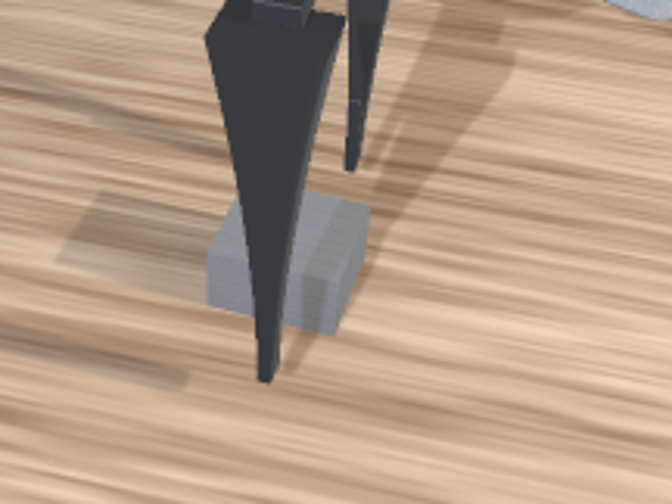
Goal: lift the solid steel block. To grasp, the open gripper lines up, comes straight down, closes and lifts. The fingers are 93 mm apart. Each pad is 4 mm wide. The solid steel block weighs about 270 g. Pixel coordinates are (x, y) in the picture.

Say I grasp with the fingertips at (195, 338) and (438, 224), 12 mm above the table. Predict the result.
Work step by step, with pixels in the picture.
Way in: clear.
The fingers overlap it by 10 mm from their tips.
They meet a corner or a slope.
That's too steep for friction to hold.
Answer: It slips out as the fingers close.
